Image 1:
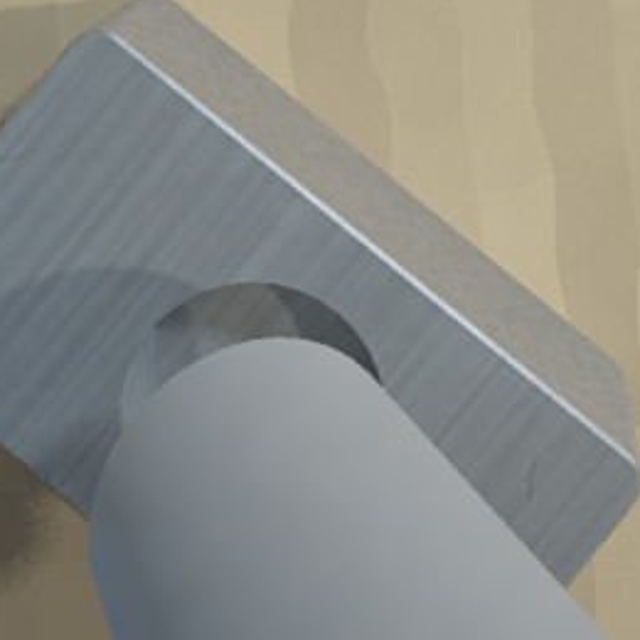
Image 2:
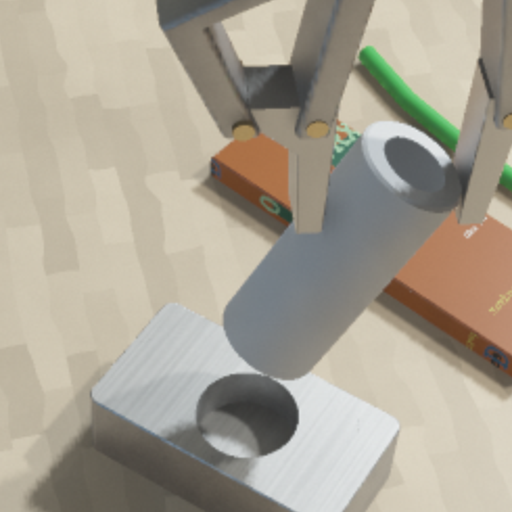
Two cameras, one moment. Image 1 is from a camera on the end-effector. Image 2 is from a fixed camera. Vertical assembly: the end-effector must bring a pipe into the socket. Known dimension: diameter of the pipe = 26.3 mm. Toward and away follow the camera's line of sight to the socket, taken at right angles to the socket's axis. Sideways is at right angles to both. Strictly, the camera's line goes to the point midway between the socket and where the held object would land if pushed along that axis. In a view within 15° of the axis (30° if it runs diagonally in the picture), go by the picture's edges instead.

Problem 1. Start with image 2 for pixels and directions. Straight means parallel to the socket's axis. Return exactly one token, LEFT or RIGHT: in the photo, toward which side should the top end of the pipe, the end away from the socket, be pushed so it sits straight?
LEFT

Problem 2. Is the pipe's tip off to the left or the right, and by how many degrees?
The left, 25°

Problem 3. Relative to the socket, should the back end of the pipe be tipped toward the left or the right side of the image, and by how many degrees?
Toward the left side, 25 degrees

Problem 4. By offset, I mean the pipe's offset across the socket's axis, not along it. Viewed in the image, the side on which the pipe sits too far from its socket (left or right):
Right

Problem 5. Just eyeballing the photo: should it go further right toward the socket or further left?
It should go further left.

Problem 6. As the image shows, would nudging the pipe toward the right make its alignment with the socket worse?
Yes

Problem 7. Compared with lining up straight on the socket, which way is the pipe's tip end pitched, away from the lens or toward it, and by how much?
Toward the lens, 6°

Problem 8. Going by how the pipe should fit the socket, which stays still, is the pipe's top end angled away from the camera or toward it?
The top end is angled 6 degrees away from the camera.

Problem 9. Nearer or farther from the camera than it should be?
farther

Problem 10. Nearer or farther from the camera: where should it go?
nearer

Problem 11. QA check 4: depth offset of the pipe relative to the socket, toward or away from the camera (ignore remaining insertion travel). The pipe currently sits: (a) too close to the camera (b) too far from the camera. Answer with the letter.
b
